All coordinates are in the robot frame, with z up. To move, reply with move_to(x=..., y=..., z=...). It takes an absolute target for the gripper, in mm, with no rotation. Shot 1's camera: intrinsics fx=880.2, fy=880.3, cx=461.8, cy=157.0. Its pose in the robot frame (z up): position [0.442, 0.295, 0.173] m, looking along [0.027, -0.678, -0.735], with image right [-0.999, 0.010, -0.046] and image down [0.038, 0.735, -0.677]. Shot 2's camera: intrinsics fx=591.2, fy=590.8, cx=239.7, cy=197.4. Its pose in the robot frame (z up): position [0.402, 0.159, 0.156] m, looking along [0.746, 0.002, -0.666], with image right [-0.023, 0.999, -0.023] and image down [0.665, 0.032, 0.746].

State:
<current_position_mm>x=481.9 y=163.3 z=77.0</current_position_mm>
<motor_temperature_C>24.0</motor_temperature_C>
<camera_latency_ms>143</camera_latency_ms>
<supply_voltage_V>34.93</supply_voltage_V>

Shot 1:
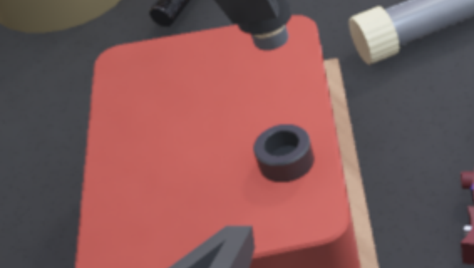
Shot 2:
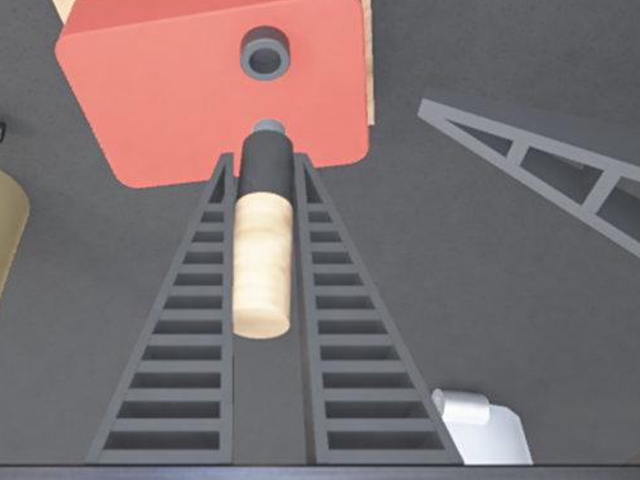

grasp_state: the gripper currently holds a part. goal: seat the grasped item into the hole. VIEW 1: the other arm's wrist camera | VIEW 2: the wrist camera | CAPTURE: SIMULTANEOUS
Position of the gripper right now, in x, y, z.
x=481.9 y=163.3 z=77.0

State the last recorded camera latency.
143 ms

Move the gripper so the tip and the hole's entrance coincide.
move_to(x=485.8, y=162.8, z=48.5)

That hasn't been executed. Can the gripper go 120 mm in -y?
move_to(x=481.9, y=43.3, z=77.0)
